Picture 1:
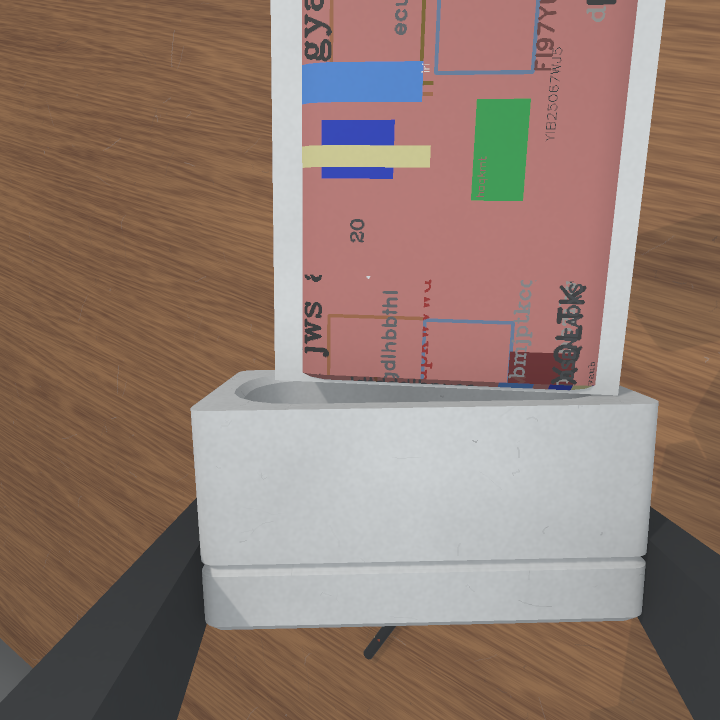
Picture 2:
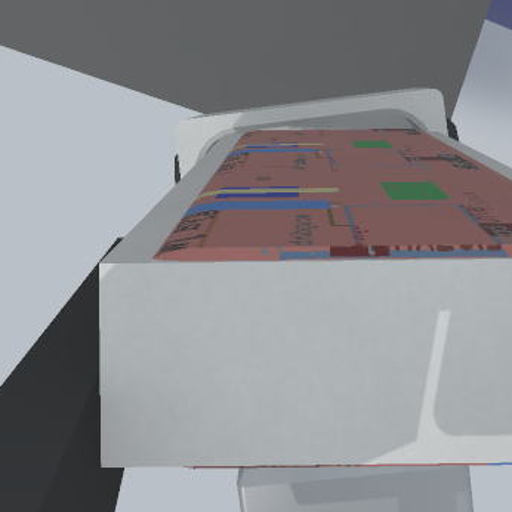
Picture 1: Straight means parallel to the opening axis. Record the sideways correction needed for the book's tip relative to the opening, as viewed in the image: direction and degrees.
Right, 2.2°
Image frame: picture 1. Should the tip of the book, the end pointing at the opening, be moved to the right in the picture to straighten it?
Yes
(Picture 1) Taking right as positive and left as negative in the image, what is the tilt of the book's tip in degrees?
-2.2°
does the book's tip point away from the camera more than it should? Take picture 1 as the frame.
yes
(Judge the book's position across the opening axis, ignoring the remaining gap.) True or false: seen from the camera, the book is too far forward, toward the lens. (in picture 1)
False
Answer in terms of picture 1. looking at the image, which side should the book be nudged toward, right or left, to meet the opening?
left
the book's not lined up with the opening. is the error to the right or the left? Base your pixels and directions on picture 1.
to the right
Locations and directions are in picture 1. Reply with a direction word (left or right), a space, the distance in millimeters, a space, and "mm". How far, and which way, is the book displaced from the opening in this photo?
right 4.8 mm
